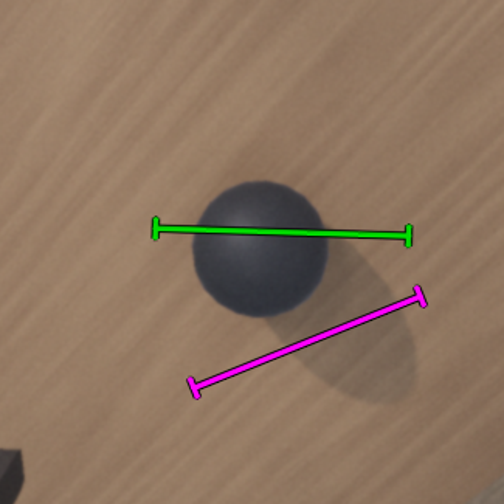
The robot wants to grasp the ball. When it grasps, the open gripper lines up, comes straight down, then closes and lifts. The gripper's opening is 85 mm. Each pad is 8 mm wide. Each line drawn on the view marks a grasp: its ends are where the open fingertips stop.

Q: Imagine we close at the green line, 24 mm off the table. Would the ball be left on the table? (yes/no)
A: no
